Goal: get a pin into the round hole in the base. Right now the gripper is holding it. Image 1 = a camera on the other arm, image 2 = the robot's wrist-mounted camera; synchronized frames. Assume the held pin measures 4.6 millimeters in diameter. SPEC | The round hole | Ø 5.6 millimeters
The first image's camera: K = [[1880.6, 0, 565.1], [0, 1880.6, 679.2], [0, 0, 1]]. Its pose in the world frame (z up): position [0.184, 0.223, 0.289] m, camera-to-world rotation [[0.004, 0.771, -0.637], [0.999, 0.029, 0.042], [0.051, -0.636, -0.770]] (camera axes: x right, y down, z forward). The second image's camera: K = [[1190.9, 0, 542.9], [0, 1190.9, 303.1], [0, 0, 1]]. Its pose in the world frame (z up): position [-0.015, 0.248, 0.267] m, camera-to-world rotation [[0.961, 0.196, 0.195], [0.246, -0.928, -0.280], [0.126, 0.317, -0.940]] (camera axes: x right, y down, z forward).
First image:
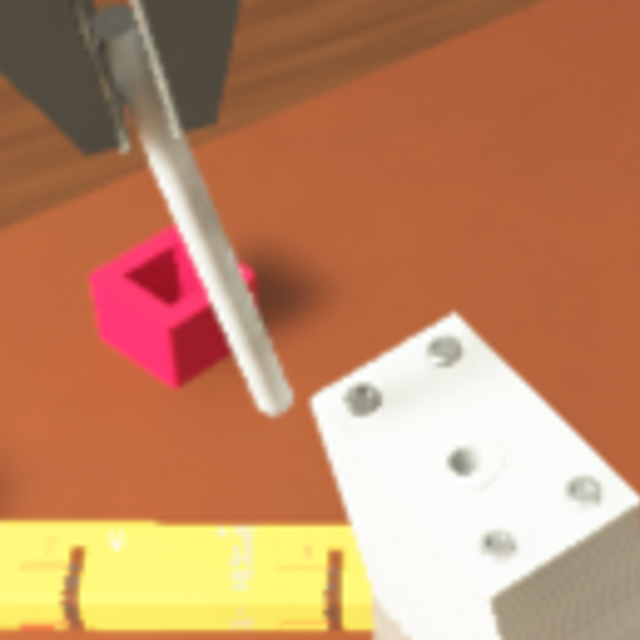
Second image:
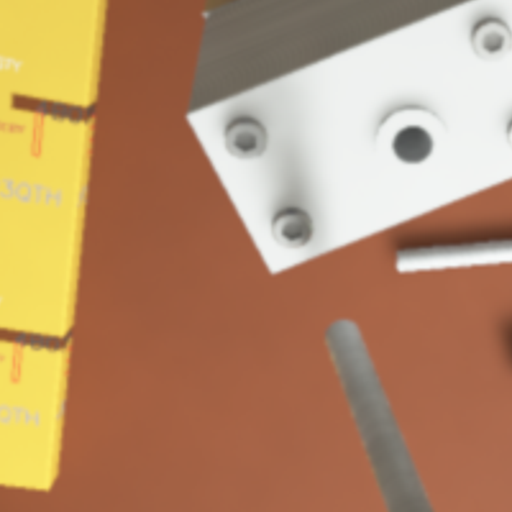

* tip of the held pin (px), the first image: (275, 399)
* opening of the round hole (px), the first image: (465, 460)
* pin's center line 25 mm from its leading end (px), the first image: (228, 289)
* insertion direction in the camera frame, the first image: [0.11, 0.54, 0.83]
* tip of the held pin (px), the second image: (342, 335)
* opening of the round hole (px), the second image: (412, 144)
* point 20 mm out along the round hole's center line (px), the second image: (429, 205)
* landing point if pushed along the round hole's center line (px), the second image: (338, 300)
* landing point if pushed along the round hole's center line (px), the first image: (291, 446)
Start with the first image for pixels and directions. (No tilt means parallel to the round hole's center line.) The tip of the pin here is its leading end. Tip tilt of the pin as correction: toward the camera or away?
As correction, the tip should be tilted 9° toward the camera.
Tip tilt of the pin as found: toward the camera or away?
As found, the tip is tilted 9° away from the camera.
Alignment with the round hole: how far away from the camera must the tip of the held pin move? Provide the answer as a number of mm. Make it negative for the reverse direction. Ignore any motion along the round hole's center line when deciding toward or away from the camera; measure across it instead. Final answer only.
-11
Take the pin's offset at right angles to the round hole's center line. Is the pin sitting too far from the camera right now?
Yes
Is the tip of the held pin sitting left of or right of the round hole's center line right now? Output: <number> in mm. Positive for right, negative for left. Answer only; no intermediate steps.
-23
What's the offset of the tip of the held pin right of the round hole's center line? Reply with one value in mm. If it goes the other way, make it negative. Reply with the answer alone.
-23
